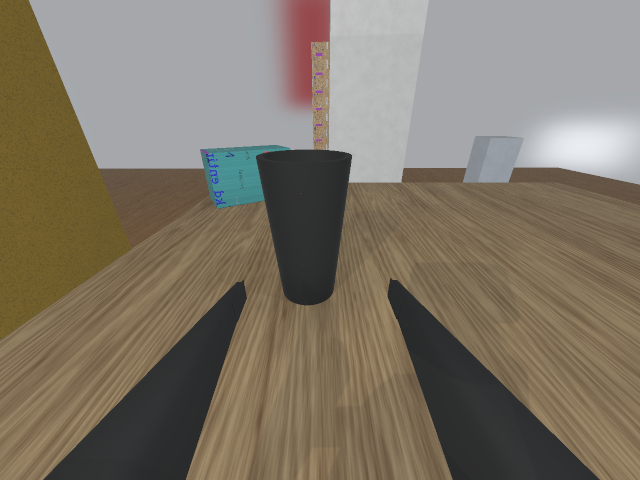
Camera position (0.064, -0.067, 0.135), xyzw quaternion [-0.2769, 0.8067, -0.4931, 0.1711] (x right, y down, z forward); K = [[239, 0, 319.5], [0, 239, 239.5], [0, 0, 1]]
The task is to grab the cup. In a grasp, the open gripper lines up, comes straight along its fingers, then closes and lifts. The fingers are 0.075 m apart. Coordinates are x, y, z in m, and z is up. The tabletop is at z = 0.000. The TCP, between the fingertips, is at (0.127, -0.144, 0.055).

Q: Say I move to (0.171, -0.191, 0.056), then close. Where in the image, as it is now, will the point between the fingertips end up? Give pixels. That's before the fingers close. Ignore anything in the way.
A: (309, 233)

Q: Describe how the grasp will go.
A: It's held firmly, and lifts cleanly.

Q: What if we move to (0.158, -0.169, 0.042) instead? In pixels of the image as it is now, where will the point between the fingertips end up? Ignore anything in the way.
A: (304, 268)

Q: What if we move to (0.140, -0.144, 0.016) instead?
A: (300, 329)

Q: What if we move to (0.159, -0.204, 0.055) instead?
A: (332, 233)
